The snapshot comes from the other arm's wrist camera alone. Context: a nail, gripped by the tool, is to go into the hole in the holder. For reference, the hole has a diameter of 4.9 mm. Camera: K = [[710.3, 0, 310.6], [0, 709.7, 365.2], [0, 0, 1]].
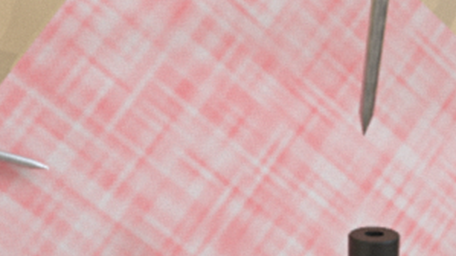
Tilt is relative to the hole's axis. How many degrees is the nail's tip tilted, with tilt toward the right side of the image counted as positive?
-5°
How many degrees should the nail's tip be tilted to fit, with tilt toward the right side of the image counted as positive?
5°
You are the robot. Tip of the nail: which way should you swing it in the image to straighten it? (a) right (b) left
a
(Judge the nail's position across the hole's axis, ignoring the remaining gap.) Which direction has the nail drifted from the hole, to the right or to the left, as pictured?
It has drifted to the left.
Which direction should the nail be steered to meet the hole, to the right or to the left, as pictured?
It should be steered to the right.
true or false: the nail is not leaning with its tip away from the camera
false
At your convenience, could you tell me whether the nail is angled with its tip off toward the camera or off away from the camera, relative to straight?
Away
